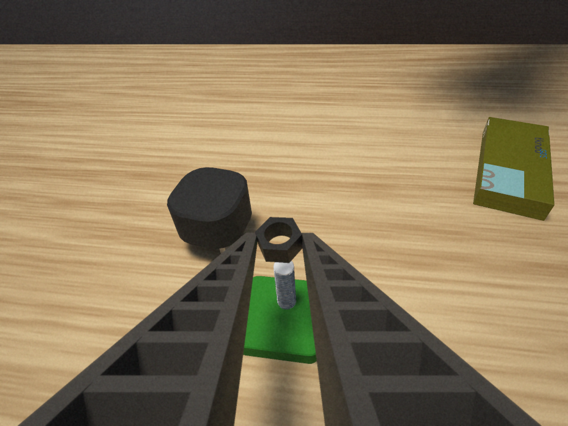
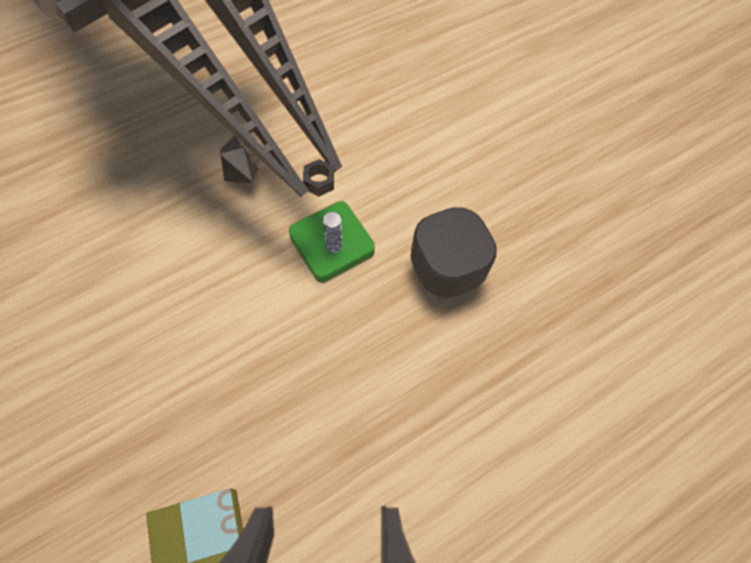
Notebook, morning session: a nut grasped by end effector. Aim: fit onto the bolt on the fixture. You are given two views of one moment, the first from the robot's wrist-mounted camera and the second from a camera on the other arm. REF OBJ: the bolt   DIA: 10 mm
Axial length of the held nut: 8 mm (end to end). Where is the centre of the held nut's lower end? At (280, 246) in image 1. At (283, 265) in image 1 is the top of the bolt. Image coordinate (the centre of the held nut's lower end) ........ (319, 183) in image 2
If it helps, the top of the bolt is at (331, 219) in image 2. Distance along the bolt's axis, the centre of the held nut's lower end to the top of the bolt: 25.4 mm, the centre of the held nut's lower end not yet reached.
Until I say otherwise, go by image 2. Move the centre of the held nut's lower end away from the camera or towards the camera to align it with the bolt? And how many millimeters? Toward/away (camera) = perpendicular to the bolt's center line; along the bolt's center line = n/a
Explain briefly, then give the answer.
Image 2: bottom at (319, 183), bolt at (331, 219)
Image 1: bottom at (280, 246), bolt at (283, 265)
Let g be the gap along the axis, d the offset away from image 2's camera, and s the offset to the right in image 2
s ≈ -4.9 mm
In image 2 it looks 19.3 mm out along the axis: 0.52 g + 0.86 d + 0.01 s = 19.3
In image 1 it looks 7.8 mm out along the axis: 0.59 g - 0.64 d + 0.49 s = 7.8
Solving: g = 25.2 mm, d = 7.3 mm
So: 7.3 mm towards
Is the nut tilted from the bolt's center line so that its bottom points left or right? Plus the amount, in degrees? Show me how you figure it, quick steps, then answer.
Bottom at (319, 183)
10 mm back along its center line: (318, 171)
If it were straight, that would be at (318, 171)
The difference has a component of 0.6 px right
At about 1.97 px/mm, that's 0.6 / 1.97 = 0.3 mm
Its tail end leans asin(0.3 / 10) = 2° that way, so its bottom points left
So: 2° left
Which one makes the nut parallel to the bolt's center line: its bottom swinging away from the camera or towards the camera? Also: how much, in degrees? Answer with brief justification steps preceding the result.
If it were straight, the nut would be seen about 35° from end-on
It's seen about 37° from end-on
Its tail end leans 37 - 35 = 2° away from the camera, so its bottom points towards the camera
So: 2° away
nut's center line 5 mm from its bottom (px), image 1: (279, 238)
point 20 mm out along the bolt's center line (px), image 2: (330, 199)
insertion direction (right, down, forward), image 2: [-0.03, 0.42, 0.91]
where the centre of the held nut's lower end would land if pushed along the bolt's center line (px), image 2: (322, 208)
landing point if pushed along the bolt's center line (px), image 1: (283, 282)
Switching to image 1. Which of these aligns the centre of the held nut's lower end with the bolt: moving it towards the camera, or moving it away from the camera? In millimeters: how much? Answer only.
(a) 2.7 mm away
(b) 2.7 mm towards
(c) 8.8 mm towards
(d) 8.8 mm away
d
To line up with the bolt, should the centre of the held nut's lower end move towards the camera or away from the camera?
away
